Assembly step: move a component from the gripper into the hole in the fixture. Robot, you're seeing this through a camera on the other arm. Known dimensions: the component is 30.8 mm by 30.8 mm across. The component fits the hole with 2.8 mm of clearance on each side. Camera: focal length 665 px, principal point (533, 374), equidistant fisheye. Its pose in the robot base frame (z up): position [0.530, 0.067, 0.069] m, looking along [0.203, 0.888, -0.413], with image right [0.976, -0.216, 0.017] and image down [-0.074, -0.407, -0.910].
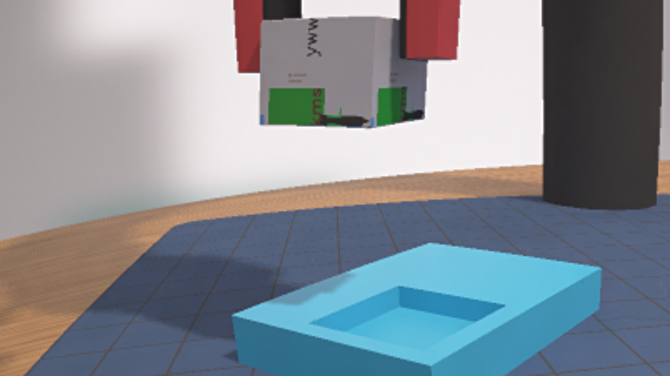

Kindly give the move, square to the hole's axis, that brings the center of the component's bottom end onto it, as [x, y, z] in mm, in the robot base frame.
[14.2, -12.0, 0.0]

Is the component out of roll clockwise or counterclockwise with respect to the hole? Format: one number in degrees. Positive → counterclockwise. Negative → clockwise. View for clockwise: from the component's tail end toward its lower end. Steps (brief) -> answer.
Across its lower end, its midline runs from (294, 119) to (400, 123)
Matched to the hole, that would run from (303, 118) to (391, 124)
So it's rolled about 14° counterclockwise
=> 14

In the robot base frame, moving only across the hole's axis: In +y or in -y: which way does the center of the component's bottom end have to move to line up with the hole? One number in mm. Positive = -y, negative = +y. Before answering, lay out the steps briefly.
Move right ≈ 14.0 mm, along [1.00, 0.02, 0.00]
Move away from the camera ≈ -12.3 mm, along [-0.02, 1.00, 0.00]
y: 14.0 × 0.02 + -12.3 × 1.0 = -12.0 mm
=> 12.0

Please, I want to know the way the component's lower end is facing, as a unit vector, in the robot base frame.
[-0.06, 0.05, -1.00]

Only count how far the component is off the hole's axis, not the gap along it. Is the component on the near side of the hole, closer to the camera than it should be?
No

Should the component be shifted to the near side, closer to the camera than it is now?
Yes

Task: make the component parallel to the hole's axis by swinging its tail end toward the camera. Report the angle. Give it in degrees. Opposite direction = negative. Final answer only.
-3

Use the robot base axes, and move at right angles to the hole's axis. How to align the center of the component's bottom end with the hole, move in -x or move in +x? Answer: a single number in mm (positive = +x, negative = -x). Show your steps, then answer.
Move right ≈ 14.0 mm, along [1.00, 0.02, 0.00]
Move away from the camera ≈ -12.3 mm, along [-0.02, 1.00, 0.00]
x: 14.0 × 1.0 + -12.3 × -0.02 = 14.2 mm
=> 14.2

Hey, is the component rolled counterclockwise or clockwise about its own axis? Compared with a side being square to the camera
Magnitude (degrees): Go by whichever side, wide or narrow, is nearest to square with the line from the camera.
clockwise, 29°

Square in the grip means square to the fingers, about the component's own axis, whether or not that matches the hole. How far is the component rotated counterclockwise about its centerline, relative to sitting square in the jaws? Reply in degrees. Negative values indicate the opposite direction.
-7
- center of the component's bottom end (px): (344, 121)
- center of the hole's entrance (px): (408, 313)
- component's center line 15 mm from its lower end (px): (346, 62)
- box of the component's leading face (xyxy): [259, 114, 424, 128]
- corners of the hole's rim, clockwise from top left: (307, 323), (398, 285), (507, 305), (422, 351)
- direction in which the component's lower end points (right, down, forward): [-0.08, 0.89, 0.44]
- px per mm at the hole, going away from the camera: 1.3
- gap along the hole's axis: 48.4 mm
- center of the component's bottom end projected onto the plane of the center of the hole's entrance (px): (354, 302)
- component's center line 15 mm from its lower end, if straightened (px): (343, 62)
